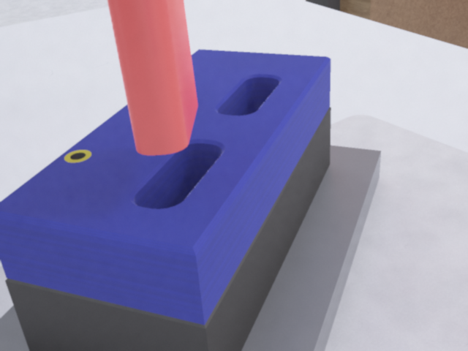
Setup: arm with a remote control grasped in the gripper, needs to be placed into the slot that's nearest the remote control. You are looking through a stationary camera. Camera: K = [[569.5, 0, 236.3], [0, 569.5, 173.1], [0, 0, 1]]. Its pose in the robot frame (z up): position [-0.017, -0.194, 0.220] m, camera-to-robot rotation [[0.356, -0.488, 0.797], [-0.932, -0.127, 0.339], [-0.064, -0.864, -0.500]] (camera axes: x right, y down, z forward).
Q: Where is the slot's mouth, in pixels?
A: [180, 170]
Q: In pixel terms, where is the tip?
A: [169, 125]
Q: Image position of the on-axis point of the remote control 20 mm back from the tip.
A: [160, 67]
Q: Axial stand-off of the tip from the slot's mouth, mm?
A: 19.3 mm
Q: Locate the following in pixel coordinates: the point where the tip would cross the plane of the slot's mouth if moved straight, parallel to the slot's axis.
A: [176, 175]
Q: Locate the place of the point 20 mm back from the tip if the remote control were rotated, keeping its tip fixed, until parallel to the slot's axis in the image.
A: [161, 68]
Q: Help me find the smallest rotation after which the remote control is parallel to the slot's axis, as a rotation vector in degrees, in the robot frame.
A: [3, -2, 0]
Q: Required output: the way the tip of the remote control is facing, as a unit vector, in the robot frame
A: [-0.03, -0.05, -1.00]
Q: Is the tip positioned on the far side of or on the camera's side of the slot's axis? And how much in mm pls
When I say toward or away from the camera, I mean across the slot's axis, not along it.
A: 3.0 mm to the camera's side
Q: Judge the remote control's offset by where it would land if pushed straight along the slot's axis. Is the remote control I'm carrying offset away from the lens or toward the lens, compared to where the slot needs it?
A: It's offset toward the lens.
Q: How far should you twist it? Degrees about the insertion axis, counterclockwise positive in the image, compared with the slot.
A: -19.6
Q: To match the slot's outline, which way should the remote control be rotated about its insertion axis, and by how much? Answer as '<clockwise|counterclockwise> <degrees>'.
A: clockwise 19.6
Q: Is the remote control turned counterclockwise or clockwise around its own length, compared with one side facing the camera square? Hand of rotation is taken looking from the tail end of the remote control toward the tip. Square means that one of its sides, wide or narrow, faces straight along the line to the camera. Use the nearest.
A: clockwise
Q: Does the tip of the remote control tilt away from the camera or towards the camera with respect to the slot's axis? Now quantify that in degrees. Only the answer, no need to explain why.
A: 3.0° towards
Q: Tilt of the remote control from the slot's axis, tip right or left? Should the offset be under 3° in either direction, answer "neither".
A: neither
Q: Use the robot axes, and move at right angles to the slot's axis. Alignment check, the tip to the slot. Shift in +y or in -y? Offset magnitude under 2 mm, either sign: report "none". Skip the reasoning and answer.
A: none
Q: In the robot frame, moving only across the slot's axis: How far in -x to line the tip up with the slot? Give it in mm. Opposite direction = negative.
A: -3.4
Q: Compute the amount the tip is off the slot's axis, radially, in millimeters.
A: 3.4
